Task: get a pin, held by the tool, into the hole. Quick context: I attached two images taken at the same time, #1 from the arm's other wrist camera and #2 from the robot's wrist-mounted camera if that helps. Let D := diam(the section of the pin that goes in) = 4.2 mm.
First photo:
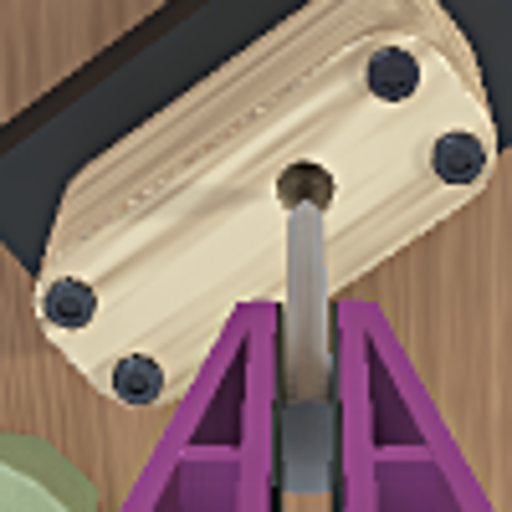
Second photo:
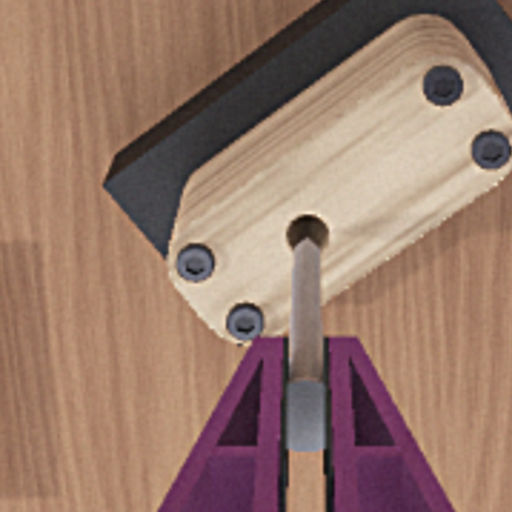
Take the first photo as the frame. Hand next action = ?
It's lined up and straight, so guide it straight in.
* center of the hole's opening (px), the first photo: (304, 190)
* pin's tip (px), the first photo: (305, 201)
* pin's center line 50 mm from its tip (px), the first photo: (307, 415)
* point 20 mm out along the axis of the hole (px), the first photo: (304, 261)
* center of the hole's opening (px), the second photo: (307, 235)
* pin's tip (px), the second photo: (307, 239)
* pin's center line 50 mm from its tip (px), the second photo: (306, 391)
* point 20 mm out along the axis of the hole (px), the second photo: (308, 286)
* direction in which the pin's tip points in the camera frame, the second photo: [0.00, -0.33, 0.94]
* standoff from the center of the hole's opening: 3 mm
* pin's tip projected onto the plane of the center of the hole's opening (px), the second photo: (307, 233)
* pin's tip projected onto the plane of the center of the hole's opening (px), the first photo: (305, 193)
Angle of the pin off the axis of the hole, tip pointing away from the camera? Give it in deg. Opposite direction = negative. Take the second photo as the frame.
0
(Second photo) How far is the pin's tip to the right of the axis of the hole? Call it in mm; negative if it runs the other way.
0
